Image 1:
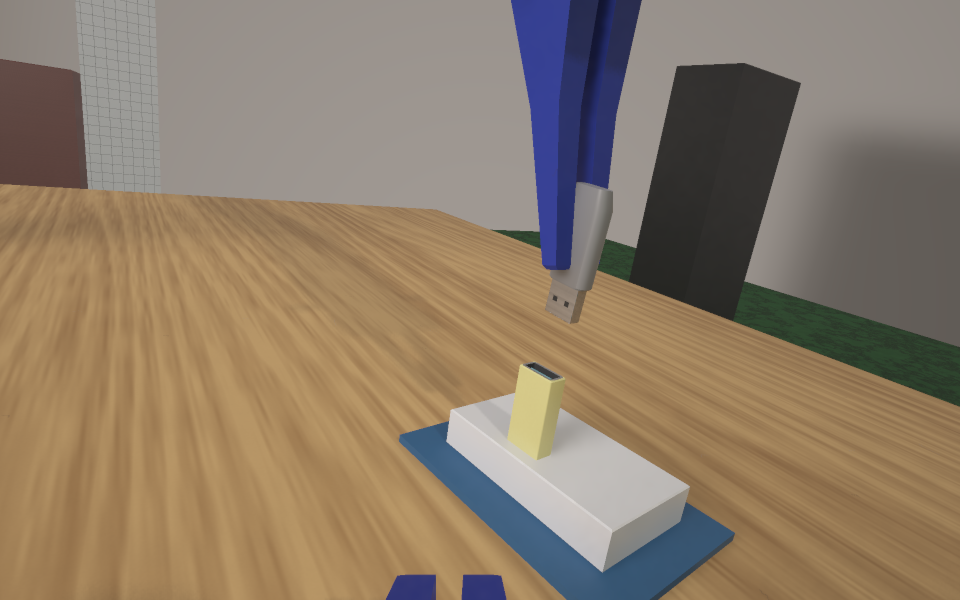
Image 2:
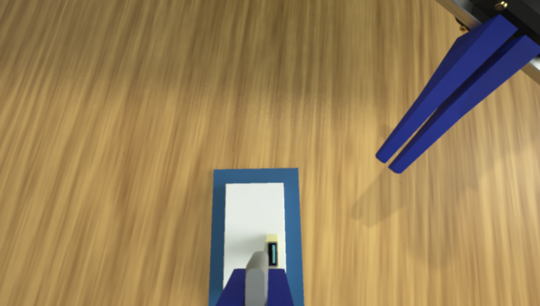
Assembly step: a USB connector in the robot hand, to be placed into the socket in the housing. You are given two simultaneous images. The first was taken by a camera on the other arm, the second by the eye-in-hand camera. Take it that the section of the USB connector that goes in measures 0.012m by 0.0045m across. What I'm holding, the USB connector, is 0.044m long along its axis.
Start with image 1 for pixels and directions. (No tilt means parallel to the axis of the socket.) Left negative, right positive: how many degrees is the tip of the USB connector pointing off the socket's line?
-3°
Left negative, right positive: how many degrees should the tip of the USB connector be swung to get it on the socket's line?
3°
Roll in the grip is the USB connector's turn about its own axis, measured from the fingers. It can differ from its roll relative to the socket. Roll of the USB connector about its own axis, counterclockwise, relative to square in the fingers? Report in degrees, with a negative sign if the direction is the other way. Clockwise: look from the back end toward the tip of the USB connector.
0
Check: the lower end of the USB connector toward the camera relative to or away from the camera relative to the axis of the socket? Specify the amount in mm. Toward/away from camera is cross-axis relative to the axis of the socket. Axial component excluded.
away, 5.0 mm
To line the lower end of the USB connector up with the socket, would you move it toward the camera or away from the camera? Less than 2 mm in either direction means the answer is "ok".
toward
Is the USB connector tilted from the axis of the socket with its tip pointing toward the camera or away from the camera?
away
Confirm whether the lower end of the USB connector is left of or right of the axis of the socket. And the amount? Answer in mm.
right, 2.8 mm
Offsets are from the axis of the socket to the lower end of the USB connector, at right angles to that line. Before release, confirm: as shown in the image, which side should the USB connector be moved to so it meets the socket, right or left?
Left
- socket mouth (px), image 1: (542, 371)
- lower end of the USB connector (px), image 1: (561, 316)
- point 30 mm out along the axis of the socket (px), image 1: (558, 286)
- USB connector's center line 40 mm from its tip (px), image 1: (591, 199)
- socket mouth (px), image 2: (272, 254)
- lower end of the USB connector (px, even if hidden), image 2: (261, 265)
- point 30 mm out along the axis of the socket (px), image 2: (272, 269)
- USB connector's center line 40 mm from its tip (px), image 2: (255, 286)
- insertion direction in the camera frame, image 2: [0.00, 0.22, 0.98]
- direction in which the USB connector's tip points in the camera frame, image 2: [0.00, 0.30, 0.95]
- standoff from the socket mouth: 18.7 mm
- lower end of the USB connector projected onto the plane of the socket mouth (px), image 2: (262, 256)
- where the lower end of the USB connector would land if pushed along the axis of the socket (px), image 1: (551, 367)
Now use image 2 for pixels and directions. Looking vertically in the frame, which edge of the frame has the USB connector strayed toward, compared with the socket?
The bottom edge
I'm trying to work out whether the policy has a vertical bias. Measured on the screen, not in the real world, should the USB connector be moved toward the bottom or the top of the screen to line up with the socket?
Top
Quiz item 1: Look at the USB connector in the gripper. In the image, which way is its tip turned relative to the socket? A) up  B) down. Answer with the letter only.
B
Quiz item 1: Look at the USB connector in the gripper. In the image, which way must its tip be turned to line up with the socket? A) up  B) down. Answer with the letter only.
A
